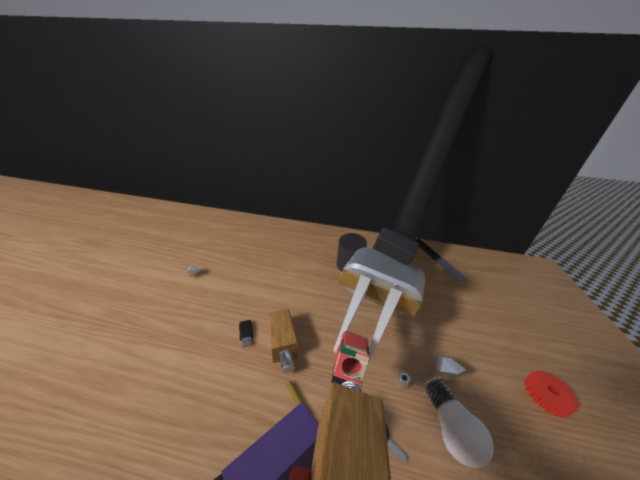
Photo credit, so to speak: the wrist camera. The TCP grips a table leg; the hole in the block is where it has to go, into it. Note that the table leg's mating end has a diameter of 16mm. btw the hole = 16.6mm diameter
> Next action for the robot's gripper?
It's lined up and straight, so push it straight in.
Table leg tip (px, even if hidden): [350, 390]
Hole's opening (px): [351, 367]
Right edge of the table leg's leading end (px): [361, 392]
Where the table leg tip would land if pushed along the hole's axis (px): [351, 366]
